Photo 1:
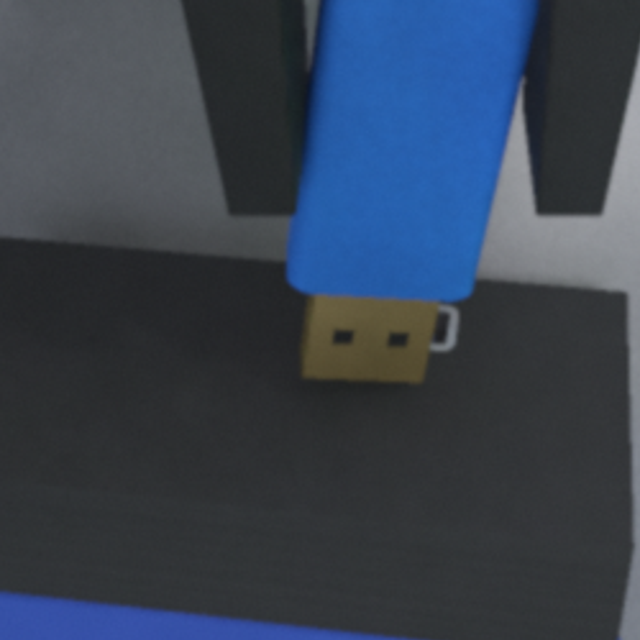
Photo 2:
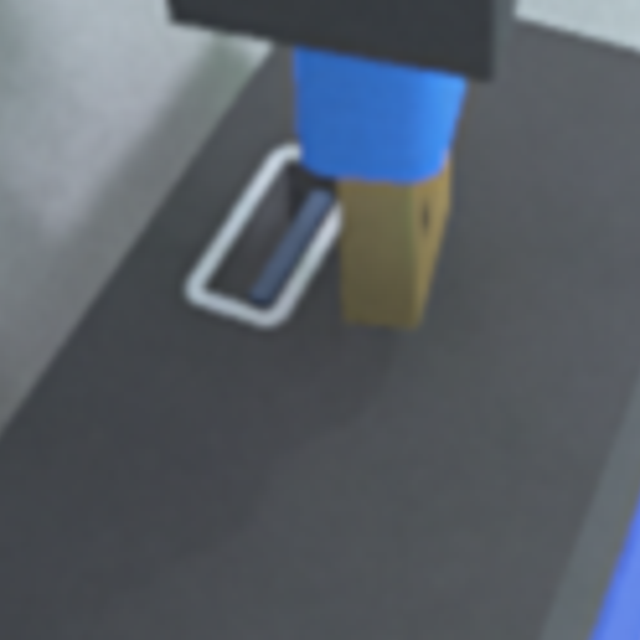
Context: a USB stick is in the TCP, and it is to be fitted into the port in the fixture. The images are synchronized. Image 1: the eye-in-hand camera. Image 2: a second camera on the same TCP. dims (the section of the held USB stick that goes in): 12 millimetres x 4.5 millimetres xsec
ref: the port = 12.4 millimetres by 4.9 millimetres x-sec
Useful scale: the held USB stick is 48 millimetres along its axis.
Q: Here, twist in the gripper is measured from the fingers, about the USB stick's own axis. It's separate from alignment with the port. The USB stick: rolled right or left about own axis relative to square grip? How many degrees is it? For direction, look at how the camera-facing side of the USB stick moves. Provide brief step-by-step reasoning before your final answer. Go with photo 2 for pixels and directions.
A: Across its tip, its midline runs from (361, 258) to (434, 265)
Square in the fingers, that would run from (362, 256) to (433, 268)
So it's rolled about 6° right
Answer: Right, 6°

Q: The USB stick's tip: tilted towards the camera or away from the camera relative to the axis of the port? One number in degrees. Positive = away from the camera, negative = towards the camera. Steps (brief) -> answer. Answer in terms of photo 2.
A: If it were straight, the USB stick would be seen about 42° from end-on
It's seen about 51° from end-on
Its tail end leans 51 - 42 = 9° away from the camera, so its tip points towards the camera
Answer: -9

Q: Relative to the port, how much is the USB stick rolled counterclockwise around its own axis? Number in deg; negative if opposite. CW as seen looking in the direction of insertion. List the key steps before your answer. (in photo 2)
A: Across its tip, its midline runs from (361, 258) to (434, 265)
Matched to the port, that would run from (363, 253) to (432, 270)
So it's rolled about 13° counterclockwise
Answer: +13

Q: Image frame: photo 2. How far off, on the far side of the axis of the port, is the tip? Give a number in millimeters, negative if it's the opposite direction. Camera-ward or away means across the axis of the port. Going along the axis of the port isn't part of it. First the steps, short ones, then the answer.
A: Photo 2: tip at (397, 262), port at (279, 231)
Photo 1: tip at (361, 365), port at (390, 323)
Let g be the gap along the axis, d the offset away from photo 2's camera, and s the offset to the right in photo 2
s ≈ 7.3 mm
In photo 2 it looks -2.3 mm out along the axis: 0.68 g + 0.74 d - 0.03 s = -2.3
In photo 1 it looks -3.0 mm across the axis (right is positive): 0.96 d + 0.29 s = -3.0
Solving: g = 2.7 mm, d = -5.3 mm
Answer: -5.3
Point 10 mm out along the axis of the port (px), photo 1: (389, 252)
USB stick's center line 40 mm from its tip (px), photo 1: (426, 7)
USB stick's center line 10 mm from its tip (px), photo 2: (394, 124)
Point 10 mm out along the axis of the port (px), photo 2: (273, 117)
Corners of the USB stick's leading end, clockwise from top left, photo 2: (379, 198), (449, 204), (418, 332), (341, 325)
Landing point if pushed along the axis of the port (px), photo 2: (397, 292)
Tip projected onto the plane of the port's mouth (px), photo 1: (361, 384)

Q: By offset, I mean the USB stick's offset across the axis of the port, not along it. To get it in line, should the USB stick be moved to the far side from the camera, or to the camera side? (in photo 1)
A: To the far side from the camera, 8.4 mm.
